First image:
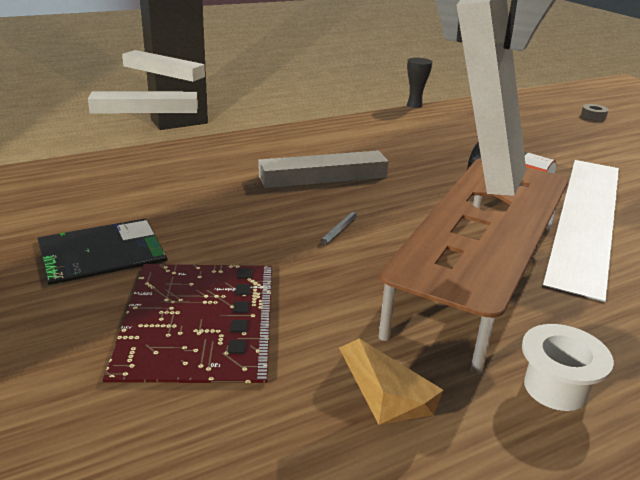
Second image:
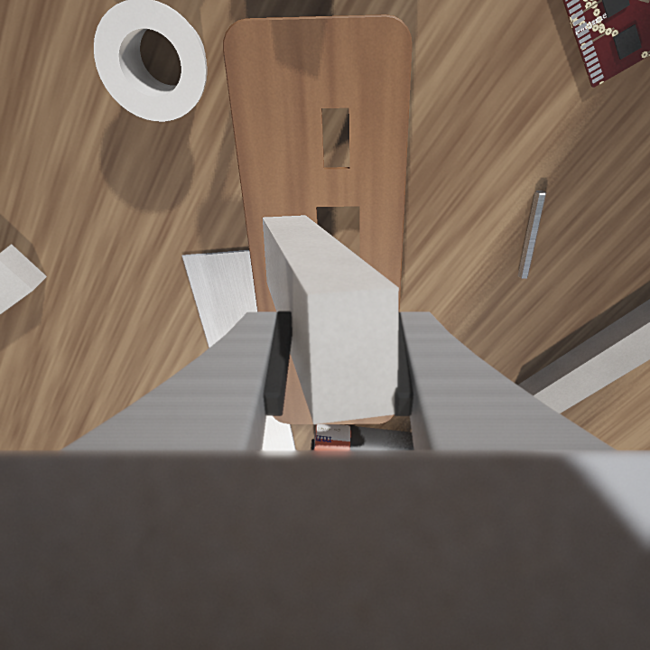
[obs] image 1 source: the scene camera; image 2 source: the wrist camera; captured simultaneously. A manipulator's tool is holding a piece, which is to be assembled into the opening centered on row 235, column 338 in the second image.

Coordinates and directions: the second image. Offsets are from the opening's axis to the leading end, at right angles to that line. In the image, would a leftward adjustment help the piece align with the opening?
No
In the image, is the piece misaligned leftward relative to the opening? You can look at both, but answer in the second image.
Yes
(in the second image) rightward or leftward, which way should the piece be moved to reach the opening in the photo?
rightward
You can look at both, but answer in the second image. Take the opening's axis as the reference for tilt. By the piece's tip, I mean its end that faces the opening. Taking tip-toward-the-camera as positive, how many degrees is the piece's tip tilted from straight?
-17.6 degrees
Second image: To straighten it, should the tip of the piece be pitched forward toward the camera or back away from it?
The tip should be pitched forward toward the camera.
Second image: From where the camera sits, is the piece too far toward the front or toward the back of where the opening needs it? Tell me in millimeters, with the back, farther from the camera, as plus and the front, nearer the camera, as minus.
-8 mm
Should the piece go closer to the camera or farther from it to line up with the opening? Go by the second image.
Farther
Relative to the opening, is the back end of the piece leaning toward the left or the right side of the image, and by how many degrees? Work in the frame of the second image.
Toward the right side, 10.3 degrees
